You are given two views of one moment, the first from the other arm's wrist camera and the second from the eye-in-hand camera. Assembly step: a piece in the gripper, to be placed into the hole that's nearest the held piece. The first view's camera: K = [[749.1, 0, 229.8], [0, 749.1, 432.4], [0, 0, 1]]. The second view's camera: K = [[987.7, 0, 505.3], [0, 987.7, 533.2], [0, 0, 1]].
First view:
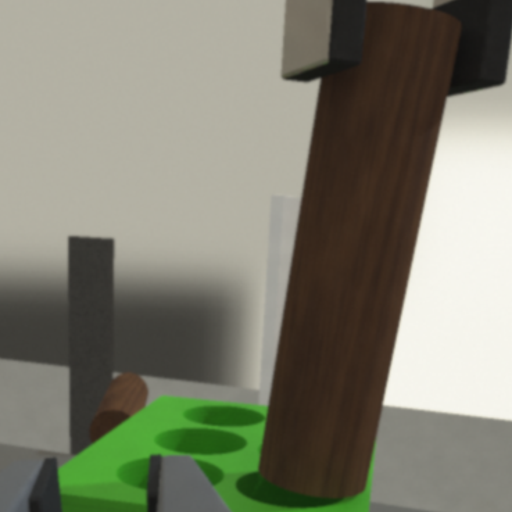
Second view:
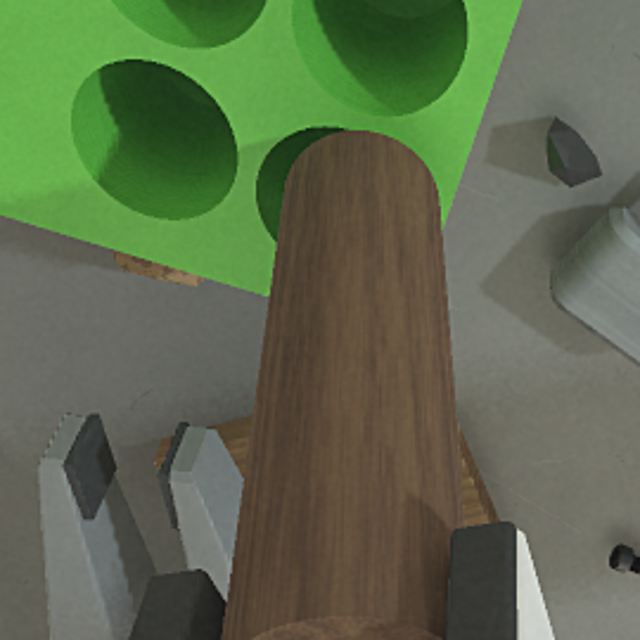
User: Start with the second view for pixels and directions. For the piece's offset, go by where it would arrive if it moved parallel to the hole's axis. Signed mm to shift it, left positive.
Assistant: 4.9 mm
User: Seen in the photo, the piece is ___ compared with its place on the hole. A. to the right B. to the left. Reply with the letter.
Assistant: A
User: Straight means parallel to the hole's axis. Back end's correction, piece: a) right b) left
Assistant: b
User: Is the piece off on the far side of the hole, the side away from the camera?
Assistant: No
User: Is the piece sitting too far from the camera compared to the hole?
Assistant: No
